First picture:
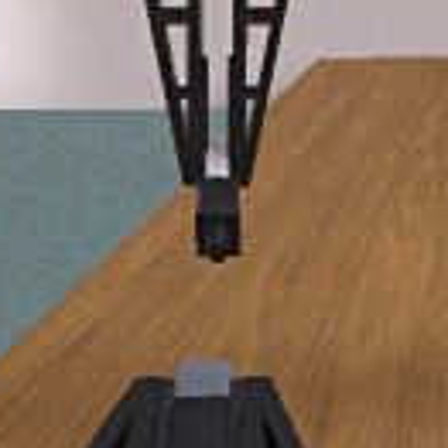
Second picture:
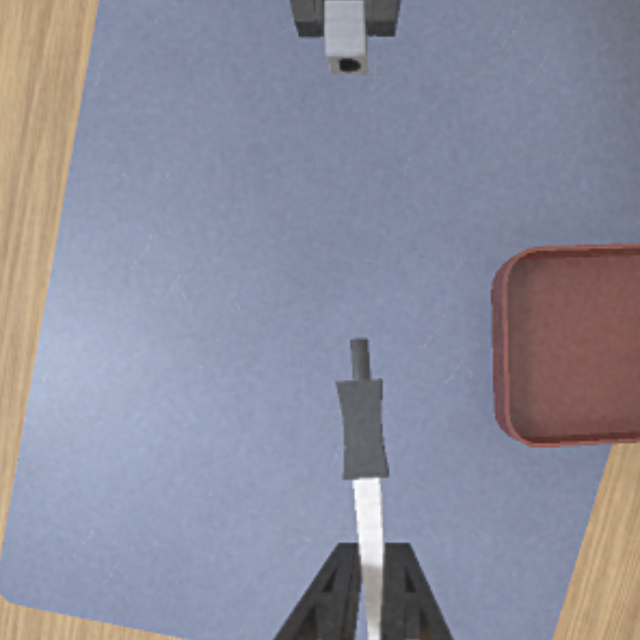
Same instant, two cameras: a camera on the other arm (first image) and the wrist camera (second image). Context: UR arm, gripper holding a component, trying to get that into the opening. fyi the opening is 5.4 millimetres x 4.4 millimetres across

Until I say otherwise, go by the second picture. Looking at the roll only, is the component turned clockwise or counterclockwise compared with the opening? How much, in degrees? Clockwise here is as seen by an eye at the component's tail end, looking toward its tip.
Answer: Unclear from this view: probably between 5° clockwise and 25° counterclockwise. A closer look or another angle would help.
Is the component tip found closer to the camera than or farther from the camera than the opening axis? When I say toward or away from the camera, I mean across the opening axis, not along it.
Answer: Farther
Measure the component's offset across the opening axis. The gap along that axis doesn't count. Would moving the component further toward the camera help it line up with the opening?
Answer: Yes
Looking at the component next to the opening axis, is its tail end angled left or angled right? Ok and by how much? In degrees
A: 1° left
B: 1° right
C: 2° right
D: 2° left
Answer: C
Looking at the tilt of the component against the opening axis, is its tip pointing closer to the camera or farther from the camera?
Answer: Farther
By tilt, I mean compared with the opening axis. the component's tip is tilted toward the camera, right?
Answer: no
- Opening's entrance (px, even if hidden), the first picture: (205,383)
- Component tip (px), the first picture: (218,253)
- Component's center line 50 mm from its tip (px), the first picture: (217,164)
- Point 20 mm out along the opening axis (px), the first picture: (211,321)
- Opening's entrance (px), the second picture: (347,65)
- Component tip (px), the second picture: (357,339)
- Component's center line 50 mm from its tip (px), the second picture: (373,568)
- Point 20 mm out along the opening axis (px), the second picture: (350,168)
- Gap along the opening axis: 54.4 mm
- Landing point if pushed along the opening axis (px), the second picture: (349,72)
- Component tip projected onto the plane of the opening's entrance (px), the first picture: (205,398)
